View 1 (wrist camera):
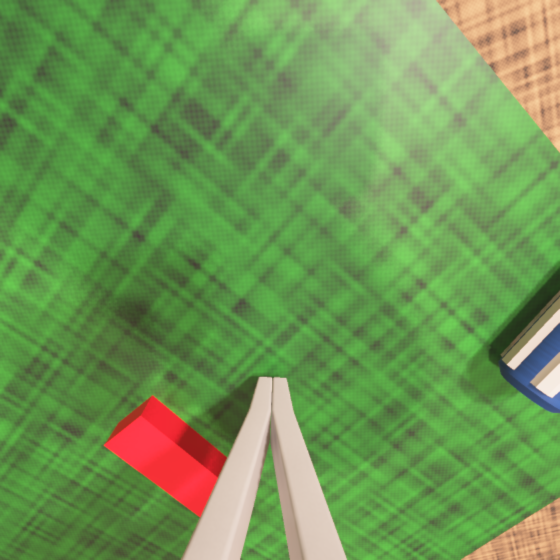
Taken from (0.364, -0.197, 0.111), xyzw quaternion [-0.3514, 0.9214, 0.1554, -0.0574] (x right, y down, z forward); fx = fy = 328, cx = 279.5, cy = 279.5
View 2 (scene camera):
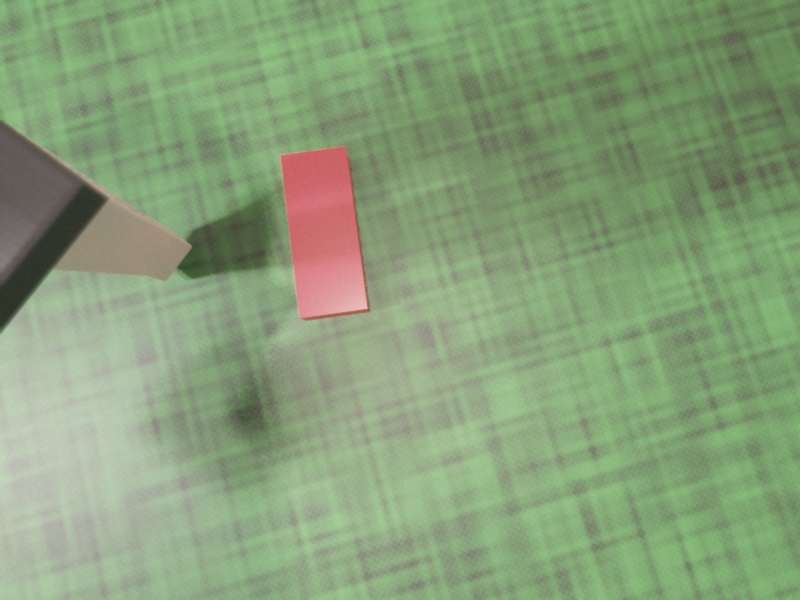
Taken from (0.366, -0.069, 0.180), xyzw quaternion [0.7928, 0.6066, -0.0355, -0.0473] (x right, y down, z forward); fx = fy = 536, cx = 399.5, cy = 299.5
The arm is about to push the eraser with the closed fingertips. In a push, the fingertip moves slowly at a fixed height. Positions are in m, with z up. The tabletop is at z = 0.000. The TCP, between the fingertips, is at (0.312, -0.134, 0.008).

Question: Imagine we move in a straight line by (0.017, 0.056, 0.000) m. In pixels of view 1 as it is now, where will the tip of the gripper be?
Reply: (151, 455)

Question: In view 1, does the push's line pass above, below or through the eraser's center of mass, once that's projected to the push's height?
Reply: Above it

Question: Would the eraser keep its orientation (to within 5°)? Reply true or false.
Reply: false
